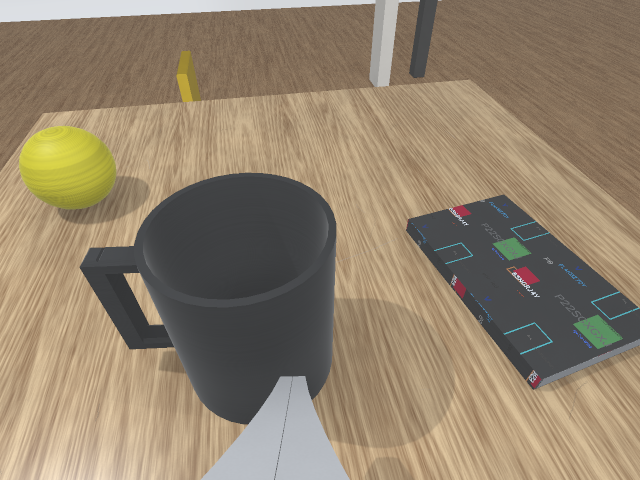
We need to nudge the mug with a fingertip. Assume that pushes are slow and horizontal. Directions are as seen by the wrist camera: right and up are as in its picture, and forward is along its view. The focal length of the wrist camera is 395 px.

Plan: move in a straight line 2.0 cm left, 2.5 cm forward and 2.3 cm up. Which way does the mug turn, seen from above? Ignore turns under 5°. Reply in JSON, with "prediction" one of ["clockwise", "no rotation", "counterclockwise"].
{"prediction": "no rotation"}

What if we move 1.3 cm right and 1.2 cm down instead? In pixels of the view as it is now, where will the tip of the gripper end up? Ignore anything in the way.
(325, 422)

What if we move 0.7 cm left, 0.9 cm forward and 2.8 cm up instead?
(277, 315)
